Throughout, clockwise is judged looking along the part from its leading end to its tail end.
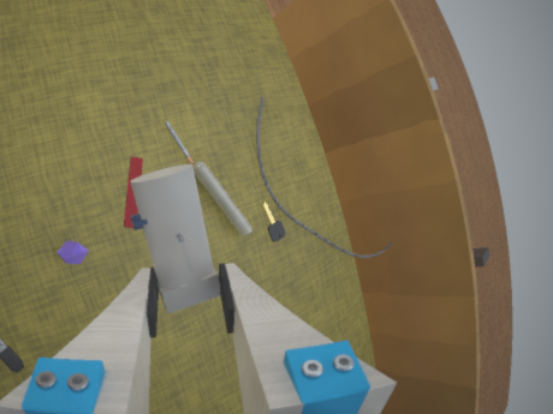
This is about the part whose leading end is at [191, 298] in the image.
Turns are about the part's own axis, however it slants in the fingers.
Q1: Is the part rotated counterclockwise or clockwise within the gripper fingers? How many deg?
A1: 15° clockwise
